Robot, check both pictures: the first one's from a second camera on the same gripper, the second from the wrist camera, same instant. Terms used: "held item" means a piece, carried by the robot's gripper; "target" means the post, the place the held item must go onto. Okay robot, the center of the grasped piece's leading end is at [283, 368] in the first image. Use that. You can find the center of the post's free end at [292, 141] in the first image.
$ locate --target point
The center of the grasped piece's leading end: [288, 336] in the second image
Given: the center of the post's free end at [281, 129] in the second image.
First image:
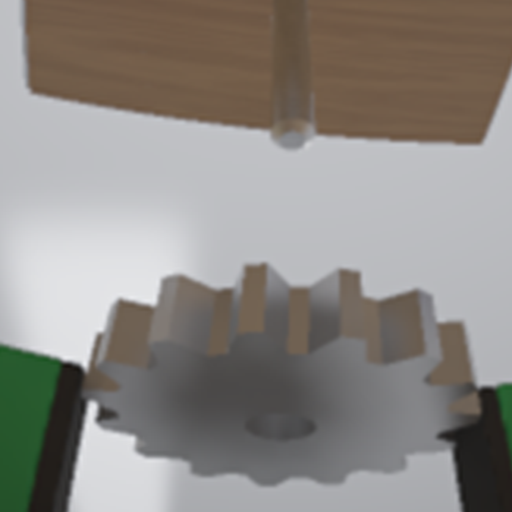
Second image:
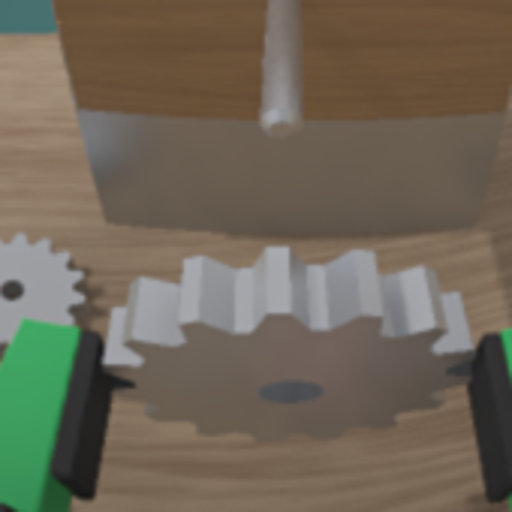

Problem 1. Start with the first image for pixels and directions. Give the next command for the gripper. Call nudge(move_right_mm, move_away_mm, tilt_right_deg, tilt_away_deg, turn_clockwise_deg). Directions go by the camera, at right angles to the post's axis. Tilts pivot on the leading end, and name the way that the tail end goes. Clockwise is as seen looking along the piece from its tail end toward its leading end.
nudge(1.5, -0.7, 2, 1, 0)
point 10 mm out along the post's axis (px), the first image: [293, 191]
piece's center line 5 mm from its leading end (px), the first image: [281, 406]
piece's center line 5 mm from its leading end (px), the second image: [290, 372]
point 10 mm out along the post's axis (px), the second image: [280, 176]
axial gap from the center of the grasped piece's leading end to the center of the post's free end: 37.3 mm
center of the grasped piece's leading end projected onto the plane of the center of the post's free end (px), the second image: [290, 125]
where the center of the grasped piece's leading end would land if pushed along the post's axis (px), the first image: [282, 144]
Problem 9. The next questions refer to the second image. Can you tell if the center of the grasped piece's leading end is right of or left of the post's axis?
right
